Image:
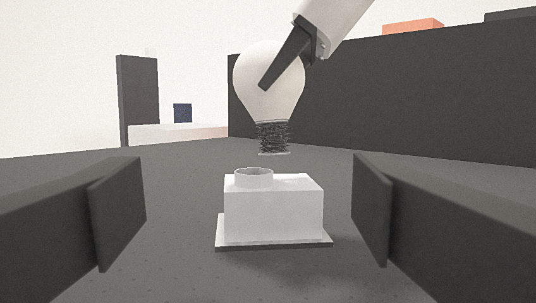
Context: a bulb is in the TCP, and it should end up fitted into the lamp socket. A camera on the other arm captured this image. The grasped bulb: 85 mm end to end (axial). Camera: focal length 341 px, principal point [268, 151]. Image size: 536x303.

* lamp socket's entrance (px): [253, 171]
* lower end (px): [274, 154]
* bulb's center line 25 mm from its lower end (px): [271, 122]
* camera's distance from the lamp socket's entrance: 26.4 cm
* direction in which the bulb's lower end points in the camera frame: [0.07, 1.00, 0.02]
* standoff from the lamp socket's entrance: 13.2 mm
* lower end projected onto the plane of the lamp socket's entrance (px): [274, 171]
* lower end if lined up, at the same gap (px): [253, 154]
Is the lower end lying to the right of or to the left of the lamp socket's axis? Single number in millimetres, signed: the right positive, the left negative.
15.6
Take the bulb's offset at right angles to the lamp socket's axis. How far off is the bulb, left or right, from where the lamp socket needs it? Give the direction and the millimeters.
15.6 mm right
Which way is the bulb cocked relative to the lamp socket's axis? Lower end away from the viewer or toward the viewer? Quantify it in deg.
6.9 degrees toward
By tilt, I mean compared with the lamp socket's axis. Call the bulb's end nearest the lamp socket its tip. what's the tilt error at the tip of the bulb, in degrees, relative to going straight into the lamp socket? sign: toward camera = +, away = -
+6.9°
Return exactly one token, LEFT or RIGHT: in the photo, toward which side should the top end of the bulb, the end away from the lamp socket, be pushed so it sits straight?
RIGHT
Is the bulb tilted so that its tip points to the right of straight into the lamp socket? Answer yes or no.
yes
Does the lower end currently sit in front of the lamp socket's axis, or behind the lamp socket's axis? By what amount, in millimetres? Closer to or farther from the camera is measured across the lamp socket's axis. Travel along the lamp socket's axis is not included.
Hard to tell from this view: somewhere between 7.0 mm in front and 10.0 mm behind. I'd look again from closer, or from another side.
